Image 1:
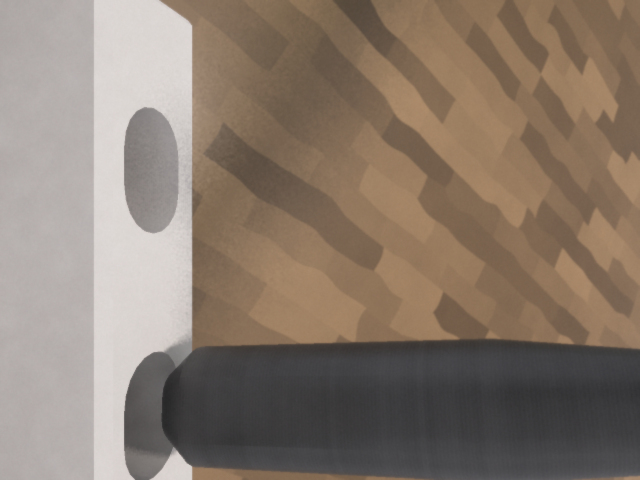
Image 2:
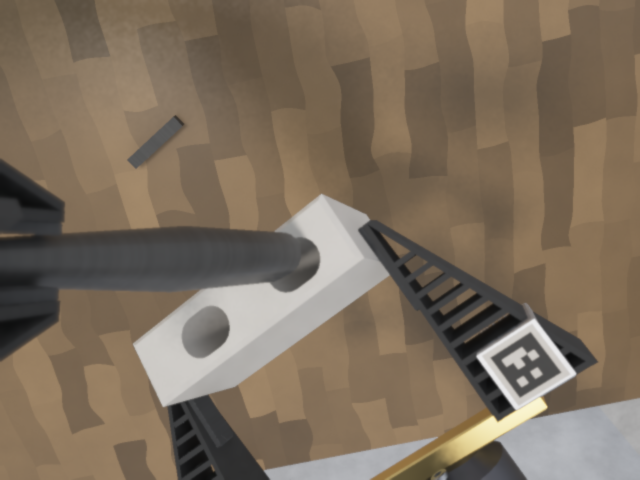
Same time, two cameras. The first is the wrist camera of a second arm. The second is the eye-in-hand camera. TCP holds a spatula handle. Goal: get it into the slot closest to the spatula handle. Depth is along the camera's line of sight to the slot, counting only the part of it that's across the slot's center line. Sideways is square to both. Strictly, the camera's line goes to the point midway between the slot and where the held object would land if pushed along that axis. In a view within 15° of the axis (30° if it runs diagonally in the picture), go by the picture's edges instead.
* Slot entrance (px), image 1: (153, 414)
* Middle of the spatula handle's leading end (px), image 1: (176, 404)
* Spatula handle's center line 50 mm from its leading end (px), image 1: (565, 409)
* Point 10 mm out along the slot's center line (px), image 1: (220, 422)
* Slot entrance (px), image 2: (292, 264)
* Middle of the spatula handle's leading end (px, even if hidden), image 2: (282, 257)
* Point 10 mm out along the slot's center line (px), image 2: (276, 262)
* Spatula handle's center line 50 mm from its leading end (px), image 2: (150, 259)
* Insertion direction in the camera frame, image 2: [0.38, 0.11, 0.92]
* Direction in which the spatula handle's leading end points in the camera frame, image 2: [0.43, 0.03, 0.90]
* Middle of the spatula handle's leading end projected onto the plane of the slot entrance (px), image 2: (285, 257)
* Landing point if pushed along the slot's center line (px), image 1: (165, 403)

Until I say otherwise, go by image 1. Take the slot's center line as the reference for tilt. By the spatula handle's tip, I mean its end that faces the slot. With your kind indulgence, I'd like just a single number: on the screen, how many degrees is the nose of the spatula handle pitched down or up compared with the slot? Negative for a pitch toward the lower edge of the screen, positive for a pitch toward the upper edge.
-4°

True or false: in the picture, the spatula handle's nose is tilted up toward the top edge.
False

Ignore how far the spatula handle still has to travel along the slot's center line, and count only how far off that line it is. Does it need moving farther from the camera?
No.

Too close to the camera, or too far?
Too far.

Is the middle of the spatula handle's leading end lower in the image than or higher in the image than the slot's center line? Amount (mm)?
Higher, 1.6 mm

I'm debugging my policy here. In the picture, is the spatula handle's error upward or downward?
Upward

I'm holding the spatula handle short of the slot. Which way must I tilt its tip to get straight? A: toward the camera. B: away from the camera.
A

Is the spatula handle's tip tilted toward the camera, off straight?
No.

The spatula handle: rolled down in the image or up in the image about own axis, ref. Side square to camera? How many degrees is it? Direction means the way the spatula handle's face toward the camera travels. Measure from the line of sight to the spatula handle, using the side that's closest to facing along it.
Down, 6°

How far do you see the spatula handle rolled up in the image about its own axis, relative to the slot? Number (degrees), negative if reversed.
+11

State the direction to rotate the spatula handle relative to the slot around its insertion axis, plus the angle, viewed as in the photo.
counterclockwise, 11°

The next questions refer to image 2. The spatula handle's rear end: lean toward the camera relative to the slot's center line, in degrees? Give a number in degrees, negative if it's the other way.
-3

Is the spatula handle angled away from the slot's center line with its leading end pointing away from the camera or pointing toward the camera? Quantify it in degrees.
Toward, 3°
